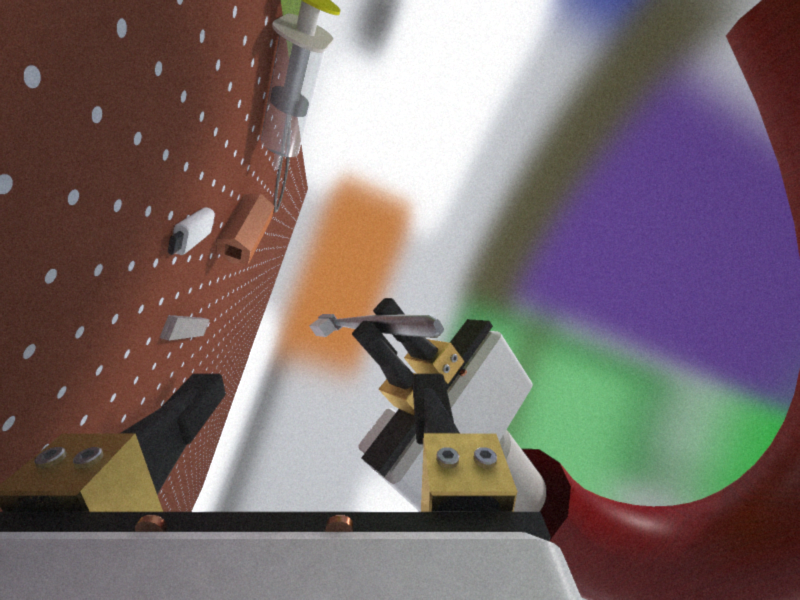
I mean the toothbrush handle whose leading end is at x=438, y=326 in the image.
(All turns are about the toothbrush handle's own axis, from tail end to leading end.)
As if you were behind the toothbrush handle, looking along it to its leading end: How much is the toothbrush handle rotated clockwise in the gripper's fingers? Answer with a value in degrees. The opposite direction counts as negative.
-9
